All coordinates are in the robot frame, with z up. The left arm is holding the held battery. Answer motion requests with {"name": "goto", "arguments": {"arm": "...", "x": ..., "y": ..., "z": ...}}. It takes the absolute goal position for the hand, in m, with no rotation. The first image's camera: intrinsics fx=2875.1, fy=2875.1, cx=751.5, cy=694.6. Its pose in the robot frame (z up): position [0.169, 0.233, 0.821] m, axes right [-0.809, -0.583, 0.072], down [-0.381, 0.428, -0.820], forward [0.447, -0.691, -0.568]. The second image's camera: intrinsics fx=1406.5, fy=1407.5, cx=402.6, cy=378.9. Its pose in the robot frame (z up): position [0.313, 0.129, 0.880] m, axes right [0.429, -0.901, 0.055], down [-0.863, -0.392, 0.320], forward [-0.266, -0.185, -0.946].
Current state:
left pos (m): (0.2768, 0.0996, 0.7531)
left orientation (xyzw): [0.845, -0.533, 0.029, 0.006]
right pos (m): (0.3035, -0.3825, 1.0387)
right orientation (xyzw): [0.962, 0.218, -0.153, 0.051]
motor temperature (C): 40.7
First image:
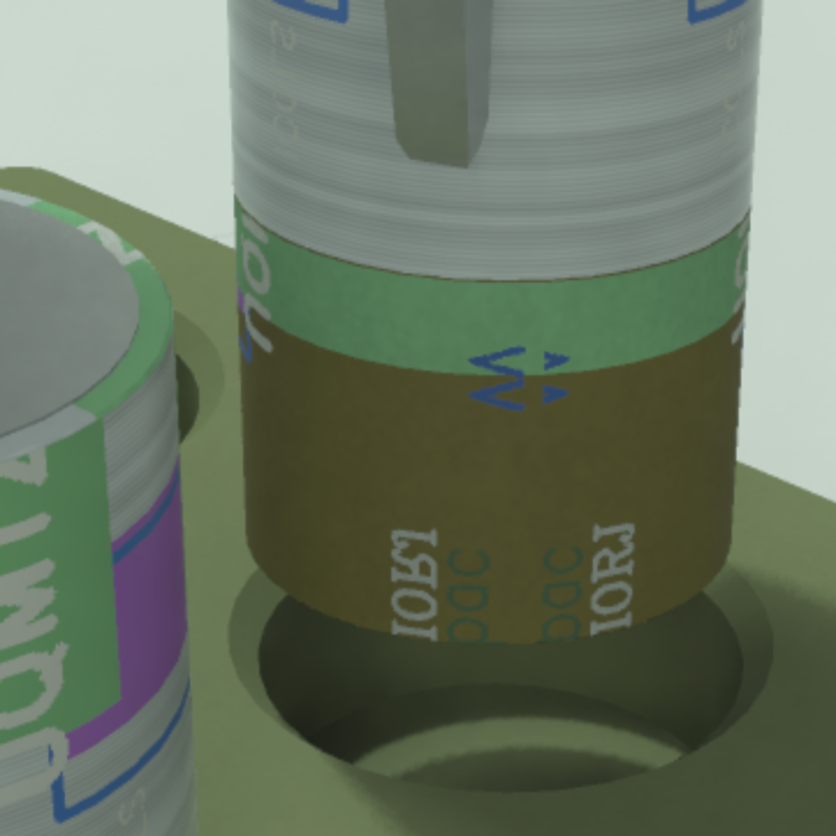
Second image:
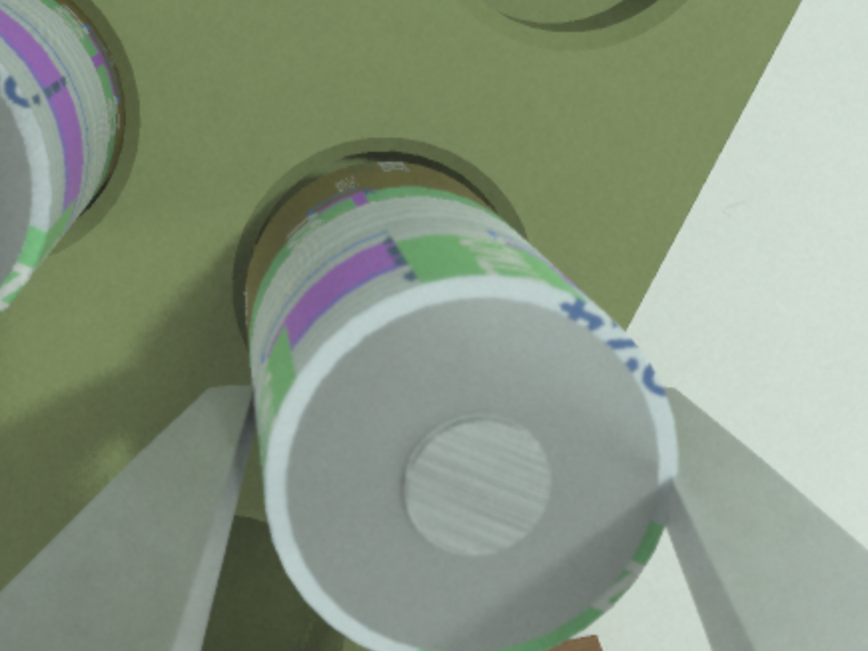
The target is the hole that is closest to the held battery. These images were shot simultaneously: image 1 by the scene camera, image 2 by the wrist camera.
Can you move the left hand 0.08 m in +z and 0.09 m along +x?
{"name": "goto", "arguments": {"arm": "left", "x": 0.3668, "y": 0.0996, "z": 0.8331}}

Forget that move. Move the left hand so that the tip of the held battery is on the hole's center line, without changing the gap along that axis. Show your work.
Now at (0.2768, 0.0996, 0.7531)
Move by (-0.0007, -0.0008, 0.0000)
x: 0.2768 - 0.0007 = 0.2761
y: 0.0996 - 0.0008 = 0.0988
z: 0.7531 + 0.0000 = 0.7531
Answer: {"name": "goto", "arguments": {"arm": "left", "x": 0.2761, "y": 0.0988, "z": 0.7531}}
